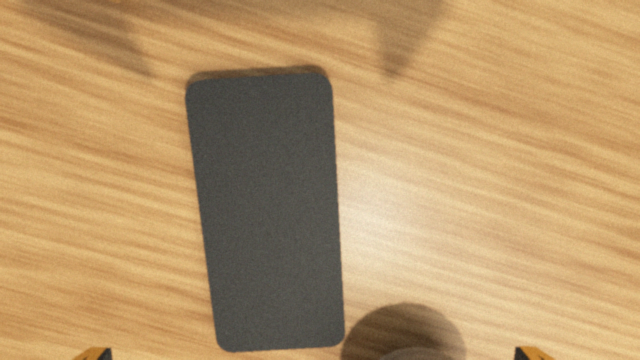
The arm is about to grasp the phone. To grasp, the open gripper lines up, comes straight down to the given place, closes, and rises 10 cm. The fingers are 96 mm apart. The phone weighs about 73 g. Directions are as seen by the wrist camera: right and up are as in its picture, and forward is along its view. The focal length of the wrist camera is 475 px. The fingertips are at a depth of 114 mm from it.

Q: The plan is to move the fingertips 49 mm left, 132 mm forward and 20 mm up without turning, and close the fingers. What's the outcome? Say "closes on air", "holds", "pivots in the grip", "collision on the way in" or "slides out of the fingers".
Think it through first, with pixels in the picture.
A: Open fingertips: (128, 221) and (314, 221)
Their height above the table: 6 mm
Way in: a finger hits the phone at (316, 226).
Answer: collision on the way in

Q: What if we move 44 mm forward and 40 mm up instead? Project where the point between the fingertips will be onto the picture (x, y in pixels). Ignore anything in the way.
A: (315, 185)

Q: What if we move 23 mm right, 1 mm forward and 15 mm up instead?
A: (409, 292)
